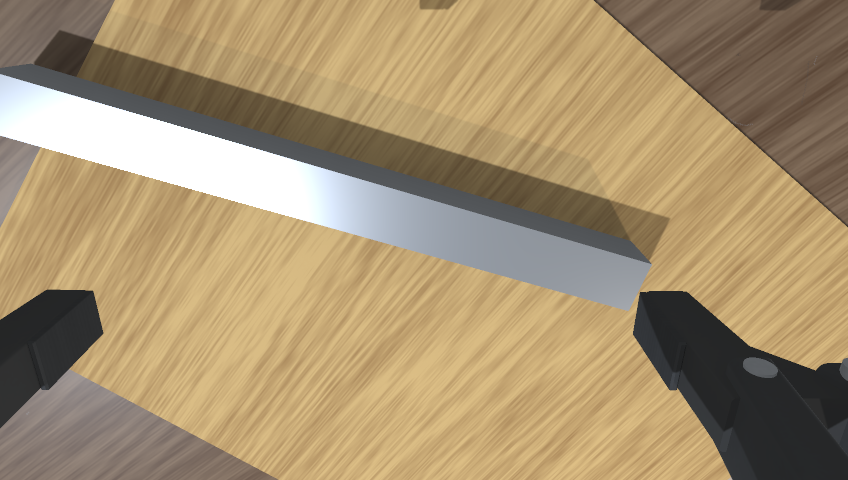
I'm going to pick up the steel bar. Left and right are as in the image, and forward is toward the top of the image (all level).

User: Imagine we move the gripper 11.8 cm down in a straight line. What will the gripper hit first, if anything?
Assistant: The steel bar
